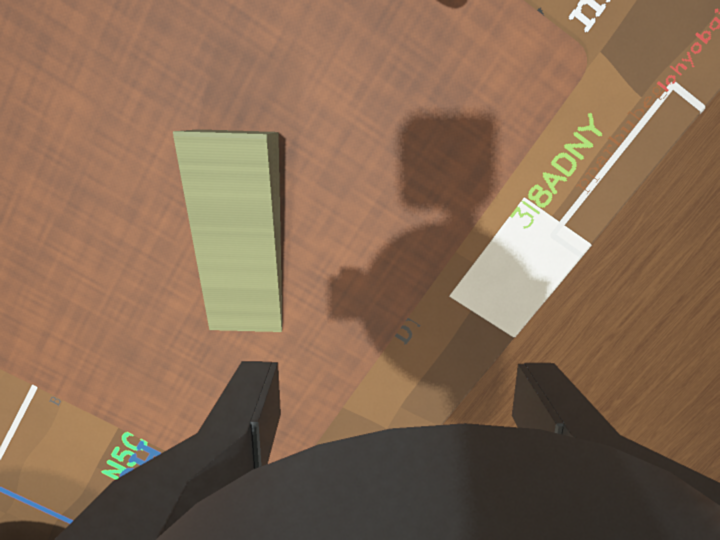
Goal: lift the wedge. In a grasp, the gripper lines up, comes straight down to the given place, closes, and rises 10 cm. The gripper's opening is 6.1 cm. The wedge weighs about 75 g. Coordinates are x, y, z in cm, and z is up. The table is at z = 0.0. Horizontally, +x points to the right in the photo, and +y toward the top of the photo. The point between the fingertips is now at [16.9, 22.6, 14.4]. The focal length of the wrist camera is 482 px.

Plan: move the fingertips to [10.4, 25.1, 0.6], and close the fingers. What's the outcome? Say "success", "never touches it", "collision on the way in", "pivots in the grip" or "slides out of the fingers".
success

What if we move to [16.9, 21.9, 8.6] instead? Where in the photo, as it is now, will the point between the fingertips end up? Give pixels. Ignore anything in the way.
[385, 322]

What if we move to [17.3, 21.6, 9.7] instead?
[397, 343]

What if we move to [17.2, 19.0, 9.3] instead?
[391, 400]

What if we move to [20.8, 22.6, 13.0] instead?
[528, 361]
